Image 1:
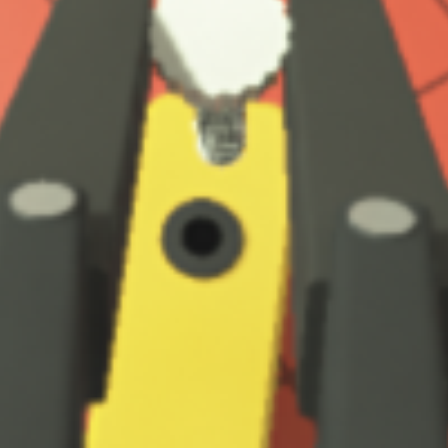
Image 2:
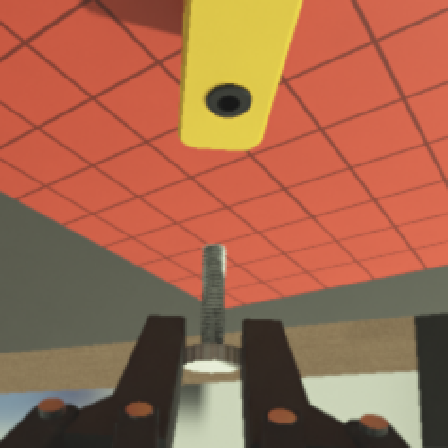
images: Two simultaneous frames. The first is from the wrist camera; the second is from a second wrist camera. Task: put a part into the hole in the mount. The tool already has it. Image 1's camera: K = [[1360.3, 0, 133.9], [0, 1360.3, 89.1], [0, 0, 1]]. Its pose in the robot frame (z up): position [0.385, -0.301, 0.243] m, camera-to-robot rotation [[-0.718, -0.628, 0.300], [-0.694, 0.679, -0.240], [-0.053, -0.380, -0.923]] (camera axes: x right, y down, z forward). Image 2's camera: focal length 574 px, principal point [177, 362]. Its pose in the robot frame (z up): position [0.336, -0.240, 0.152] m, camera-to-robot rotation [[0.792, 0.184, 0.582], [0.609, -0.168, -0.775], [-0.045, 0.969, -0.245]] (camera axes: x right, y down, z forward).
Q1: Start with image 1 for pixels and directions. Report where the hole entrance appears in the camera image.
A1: [201, 236]
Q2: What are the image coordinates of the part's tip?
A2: [221, 145]
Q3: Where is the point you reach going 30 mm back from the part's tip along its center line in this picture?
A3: [218, 35]
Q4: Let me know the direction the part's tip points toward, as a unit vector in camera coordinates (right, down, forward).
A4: [0.07, 0.41, 0.91]
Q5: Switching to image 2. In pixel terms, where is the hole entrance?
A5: [228, 103]
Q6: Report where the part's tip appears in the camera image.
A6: [214, 248]
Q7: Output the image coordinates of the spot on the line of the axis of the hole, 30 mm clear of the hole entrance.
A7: [226, 201]
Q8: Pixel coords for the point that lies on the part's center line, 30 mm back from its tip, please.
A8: [212, 362]
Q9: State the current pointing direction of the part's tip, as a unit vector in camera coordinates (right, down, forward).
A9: [0.03, -0.98, 0.22]
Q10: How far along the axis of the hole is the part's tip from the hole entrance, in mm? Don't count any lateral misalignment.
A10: 44.0 mm
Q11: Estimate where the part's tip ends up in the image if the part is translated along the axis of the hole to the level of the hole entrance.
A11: [218, 100]
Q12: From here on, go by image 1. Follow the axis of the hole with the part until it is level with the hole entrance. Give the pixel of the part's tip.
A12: [219, 244]
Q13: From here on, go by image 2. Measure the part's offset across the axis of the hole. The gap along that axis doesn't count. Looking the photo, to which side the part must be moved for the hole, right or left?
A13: Right
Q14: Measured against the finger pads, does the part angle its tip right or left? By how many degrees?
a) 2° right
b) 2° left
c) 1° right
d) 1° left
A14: b
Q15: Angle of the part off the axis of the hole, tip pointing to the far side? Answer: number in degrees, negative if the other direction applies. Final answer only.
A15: -2
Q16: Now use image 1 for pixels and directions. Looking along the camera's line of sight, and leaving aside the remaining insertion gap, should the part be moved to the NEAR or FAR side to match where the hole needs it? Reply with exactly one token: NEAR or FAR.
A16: FAR
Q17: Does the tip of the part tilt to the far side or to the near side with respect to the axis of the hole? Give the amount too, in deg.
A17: near side, 2°
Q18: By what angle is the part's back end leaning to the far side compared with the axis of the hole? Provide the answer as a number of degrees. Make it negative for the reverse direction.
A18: +2
